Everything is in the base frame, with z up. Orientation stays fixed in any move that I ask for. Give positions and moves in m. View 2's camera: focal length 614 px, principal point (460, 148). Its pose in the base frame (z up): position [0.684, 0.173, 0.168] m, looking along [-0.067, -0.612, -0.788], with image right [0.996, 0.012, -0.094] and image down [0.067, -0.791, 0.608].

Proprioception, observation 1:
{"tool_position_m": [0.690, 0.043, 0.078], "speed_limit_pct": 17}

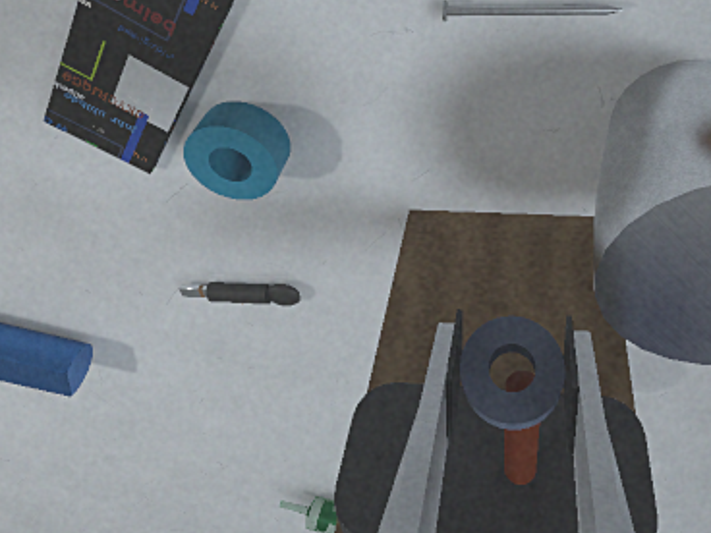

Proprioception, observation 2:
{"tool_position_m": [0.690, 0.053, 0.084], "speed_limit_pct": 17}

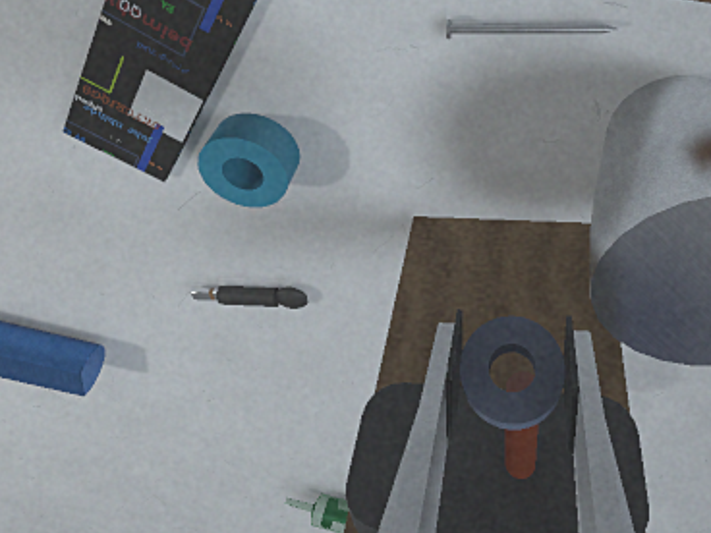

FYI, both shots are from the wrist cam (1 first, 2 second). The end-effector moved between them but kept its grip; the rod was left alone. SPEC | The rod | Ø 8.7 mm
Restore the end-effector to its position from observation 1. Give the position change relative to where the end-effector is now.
[0.000, -0.010, -0.006]
